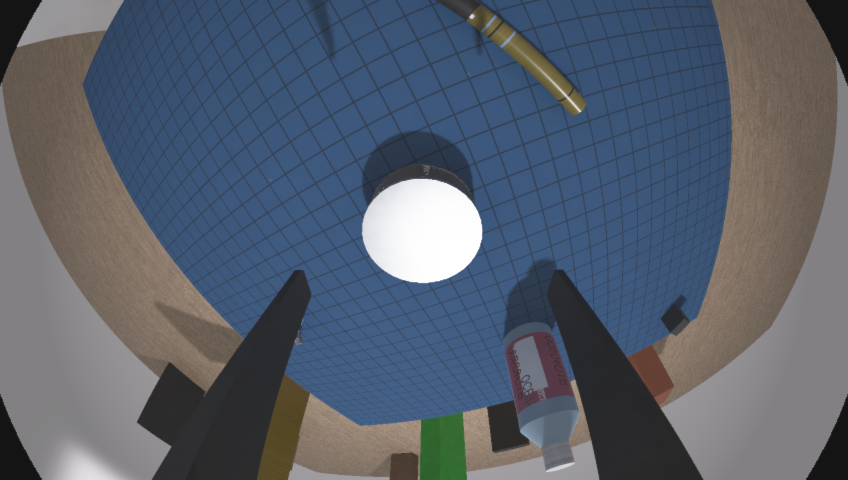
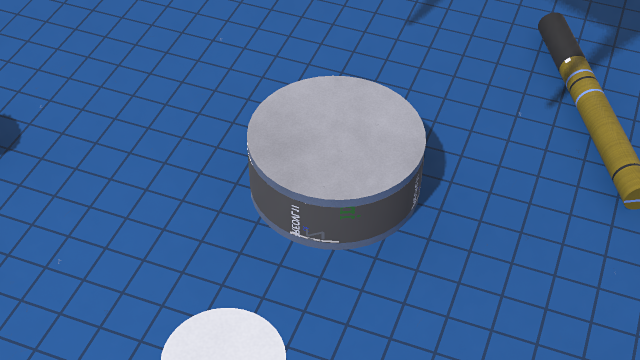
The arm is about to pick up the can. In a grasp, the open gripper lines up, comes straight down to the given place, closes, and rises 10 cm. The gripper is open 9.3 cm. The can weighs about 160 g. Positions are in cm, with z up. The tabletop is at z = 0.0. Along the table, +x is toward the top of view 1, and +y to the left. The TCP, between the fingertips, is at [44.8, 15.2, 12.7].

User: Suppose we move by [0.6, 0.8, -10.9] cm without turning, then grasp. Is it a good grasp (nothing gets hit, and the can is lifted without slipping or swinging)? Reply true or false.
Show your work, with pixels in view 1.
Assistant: Open fingertips: [352, 174] and [484, 173]
Their height above the table: 1.8 cm
Way in: clear.
The fingers overlap it by 1.7 cm from their tips.
They only catch its edge, so the first finger pushes it aside.
Answer: false

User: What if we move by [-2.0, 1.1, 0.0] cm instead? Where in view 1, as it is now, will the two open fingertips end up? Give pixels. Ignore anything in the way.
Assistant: [296, 315] and [512, 319]

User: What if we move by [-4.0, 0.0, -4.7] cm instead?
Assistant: [350, 282] and [506, 282]

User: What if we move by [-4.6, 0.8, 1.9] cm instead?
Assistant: [307, 383] and [514, 388]

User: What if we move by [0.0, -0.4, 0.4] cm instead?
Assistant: [314, 288] and [563, 287]

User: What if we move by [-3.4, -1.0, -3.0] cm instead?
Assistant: [359, 295] and [532, 293]

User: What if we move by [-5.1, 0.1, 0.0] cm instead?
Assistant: [333, 358] and [518, 359]

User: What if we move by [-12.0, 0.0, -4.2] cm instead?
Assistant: [366, 364] and [487, 364]

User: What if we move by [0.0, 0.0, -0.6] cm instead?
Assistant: [312, 271] and [545, 271]
